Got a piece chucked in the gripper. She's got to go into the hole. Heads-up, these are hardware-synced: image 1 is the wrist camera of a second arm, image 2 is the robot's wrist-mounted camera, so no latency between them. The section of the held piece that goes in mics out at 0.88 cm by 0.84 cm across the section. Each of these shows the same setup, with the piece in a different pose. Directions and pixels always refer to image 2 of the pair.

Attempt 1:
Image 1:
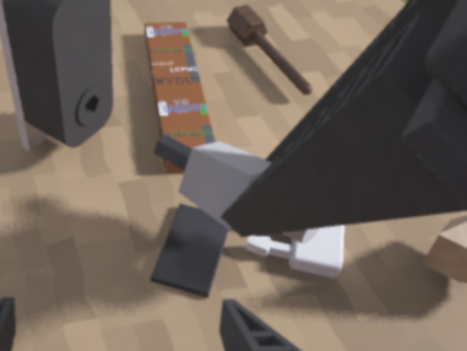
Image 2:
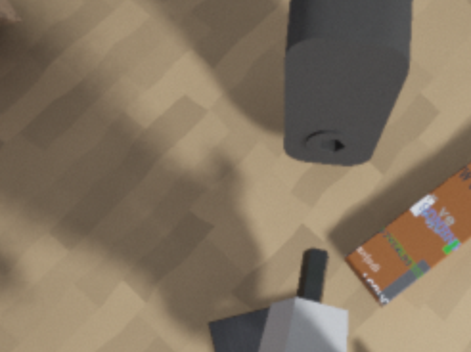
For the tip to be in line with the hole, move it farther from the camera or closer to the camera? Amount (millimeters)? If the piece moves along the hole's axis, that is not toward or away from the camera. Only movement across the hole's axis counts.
farther, 0.4 mm
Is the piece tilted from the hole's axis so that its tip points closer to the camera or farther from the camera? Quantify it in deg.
farther, 4 degrees
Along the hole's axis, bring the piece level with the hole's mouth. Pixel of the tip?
[324, 145]

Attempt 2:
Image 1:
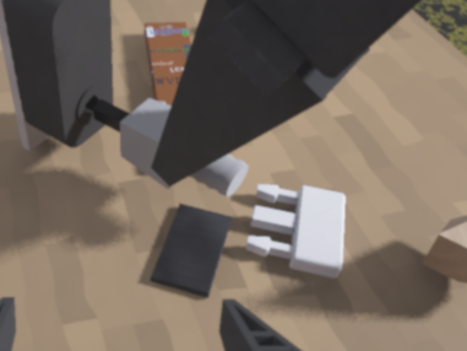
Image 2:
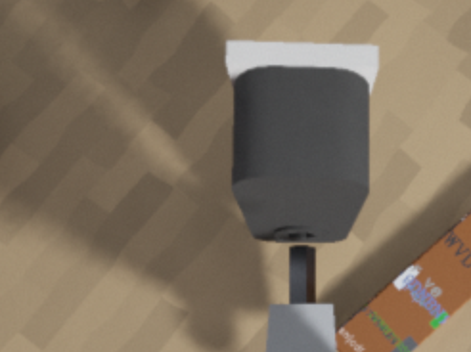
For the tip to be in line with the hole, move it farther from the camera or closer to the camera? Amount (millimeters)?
farther, 0.1 mm
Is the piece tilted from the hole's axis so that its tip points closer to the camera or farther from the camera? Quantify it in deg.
0 degrees
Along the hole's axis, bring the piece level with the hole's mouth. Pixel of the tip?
[301, 235]
